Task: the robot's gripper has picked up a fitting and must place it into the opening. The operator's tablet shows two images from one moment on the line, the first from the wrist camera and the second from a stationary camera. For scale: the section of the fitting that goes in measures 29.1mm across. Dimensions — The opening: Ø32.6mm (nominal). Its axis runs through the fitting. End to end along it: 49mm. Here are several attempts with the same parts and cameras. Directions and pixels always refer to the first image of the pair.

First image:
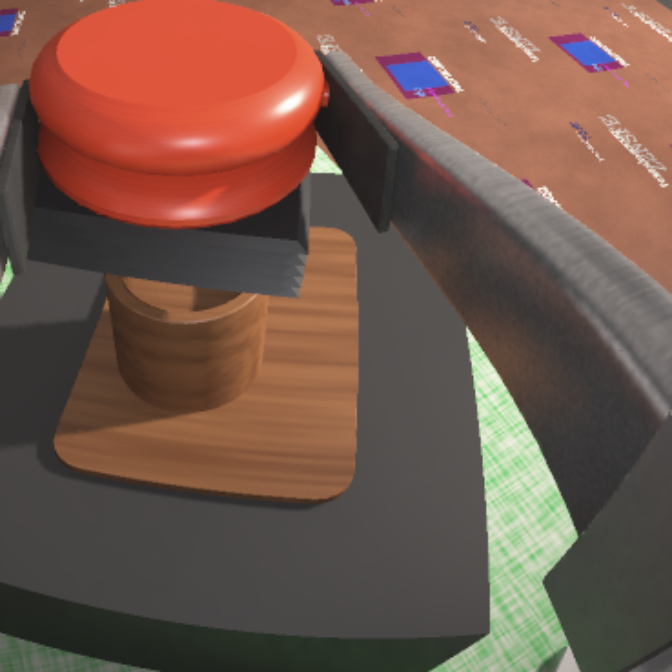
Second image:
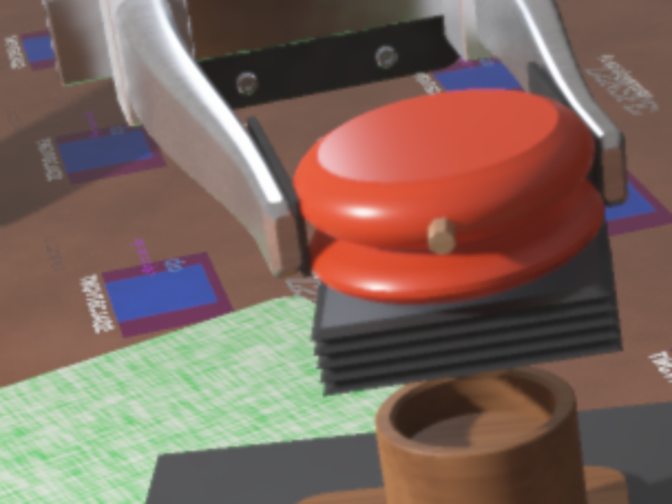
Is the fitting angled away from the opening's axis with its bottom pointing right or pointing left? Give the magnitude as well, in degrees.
Left, 3°

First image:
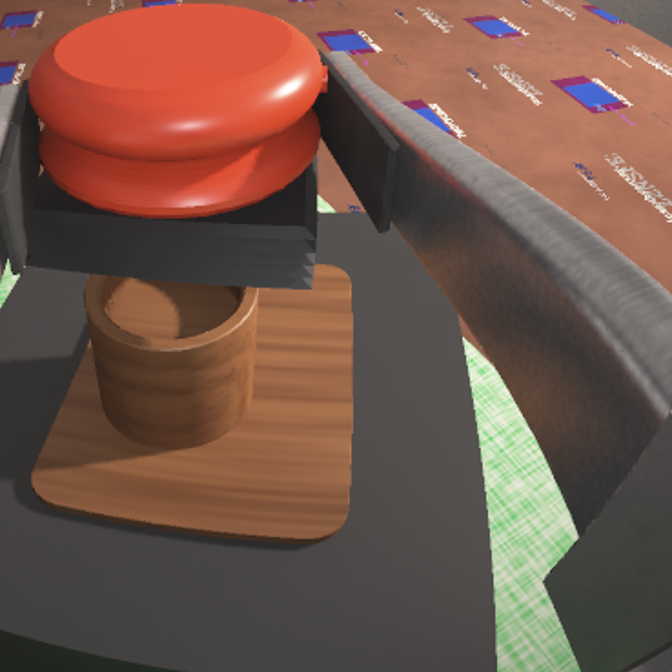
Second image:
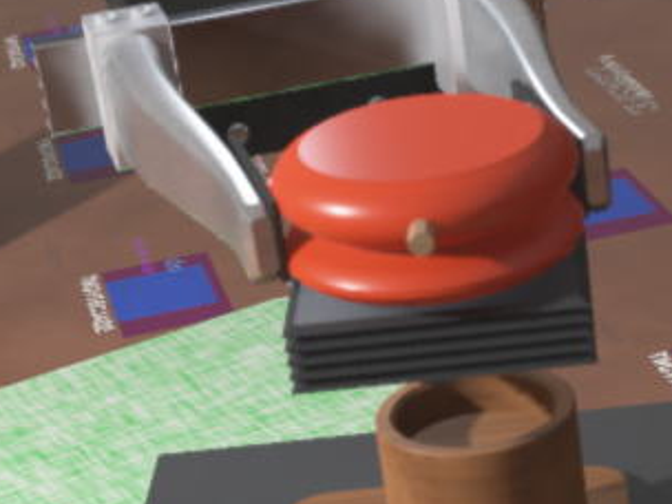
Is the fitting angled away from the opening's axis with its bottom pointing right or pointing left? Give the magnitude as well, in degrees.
0°

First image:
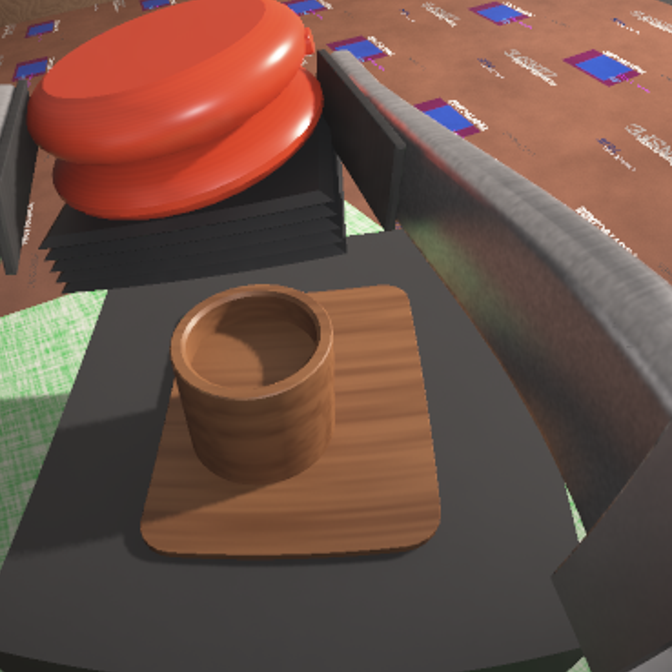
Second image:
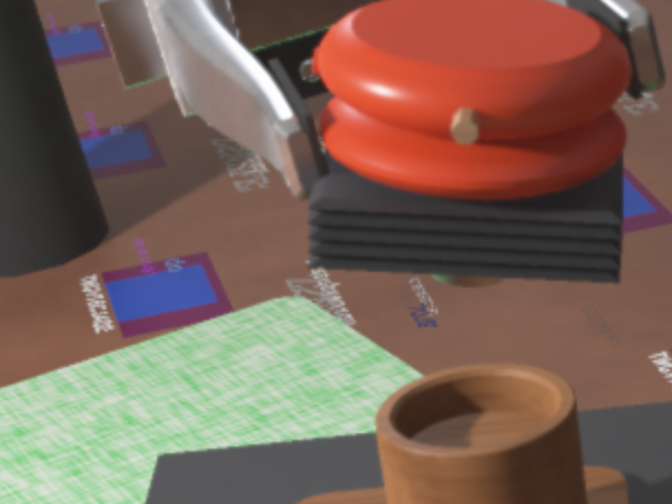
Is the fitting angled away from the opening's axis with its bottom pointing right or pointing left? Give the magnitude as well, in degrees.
Right, 8°

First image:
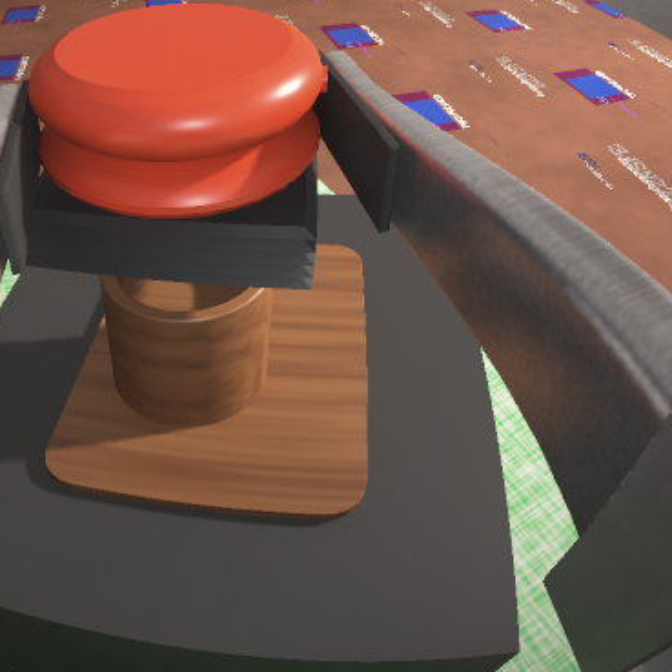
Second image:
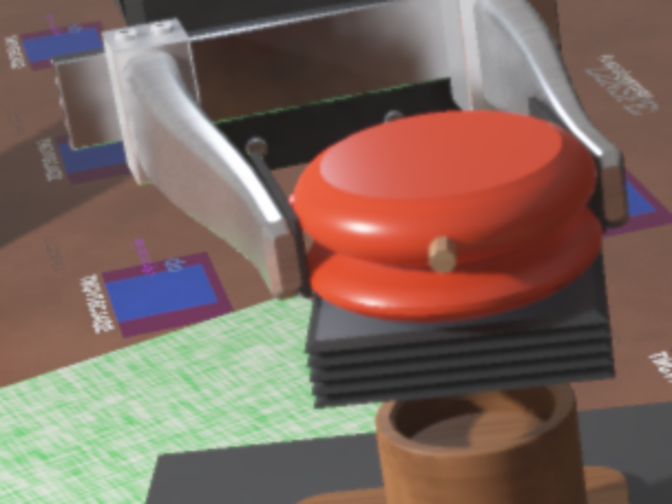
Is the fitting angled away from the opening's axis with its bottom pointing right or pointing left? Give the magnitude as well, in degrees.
0°
